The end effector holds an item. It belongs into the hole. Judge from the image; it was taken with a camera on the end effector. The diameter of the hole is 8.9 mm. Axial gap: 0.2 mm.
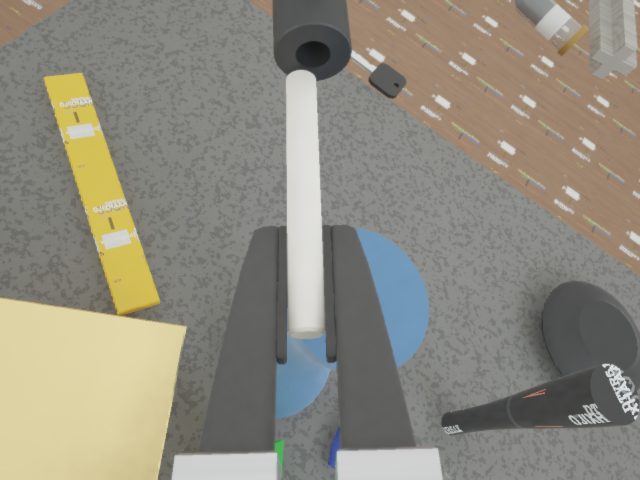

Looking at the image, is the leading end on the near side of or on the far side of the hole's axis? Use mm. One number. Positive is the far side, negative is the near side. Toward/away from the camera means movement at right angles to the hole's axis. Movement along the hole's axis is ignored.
8

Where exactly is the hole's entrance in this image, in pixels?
(313, 54)

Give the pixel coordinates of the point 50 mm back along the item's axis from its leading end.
(304, 251)

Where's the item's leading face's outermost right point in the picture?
(313, 78)

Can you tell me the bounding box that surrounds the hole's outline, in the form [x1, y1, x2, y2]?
[295, 41, 330, 67]

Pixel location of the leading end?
(301, 78)

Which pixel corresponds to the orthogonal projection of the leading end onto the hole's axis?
(313, 55)

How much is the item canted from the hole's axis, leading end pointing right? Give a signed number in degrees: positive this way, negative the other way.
1

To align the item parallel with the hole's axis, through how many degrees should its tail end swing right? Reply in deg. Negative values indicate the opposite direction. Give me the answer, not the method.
1

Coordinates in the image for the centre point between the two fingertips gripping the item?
(305, 229)

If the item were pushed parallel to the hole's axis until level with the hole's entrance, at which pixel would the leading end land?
(301, 78)

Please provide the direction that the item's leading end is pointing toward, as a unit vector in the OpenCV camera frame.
[-0.03, -0.91, 0.42]
